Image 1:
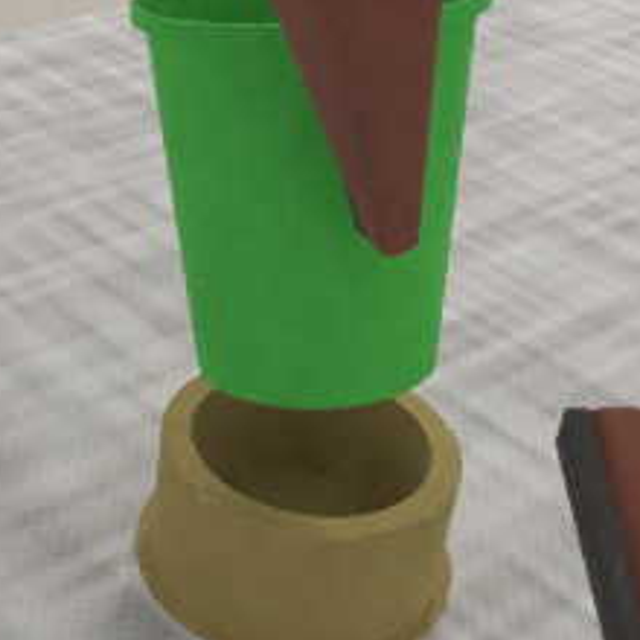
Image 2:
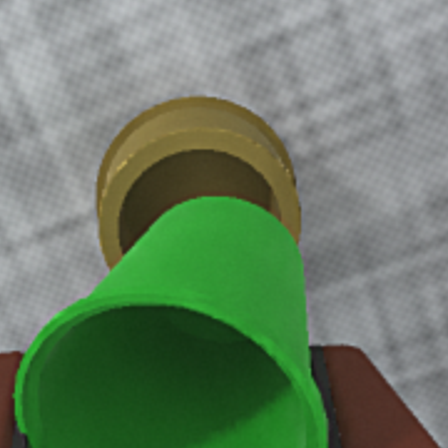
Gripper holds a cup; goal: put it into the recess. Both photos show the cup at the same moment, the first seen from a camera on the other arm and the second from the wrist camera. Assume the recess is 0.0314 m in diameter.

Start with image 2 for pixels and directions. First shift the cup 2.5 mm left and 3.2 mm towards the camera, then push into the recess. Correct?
No. Tilt the cup's rear end 14 deg right, pivoting on its leading end. Then make that move, and slide it straight in.
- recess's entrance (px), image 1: [310, 438]
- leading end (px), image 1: [315, 357]
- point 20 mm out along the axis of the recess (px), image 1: [332, 309]
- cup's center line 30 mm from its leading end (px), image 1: [310, 120]
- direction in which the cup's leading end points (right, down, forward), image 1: [0.08, 0.93, 0.37]
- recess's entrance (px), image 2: [199, 229]
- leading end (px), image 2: [219, 273]
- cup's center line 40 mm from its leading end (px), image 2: [170, 410]
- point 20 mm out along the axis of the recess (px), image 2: [204, 270]
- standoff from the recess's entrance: 15.2 mm
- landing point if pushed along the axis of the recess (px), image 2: [214, 242]
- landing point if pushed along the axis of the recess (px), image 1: [300, 454]
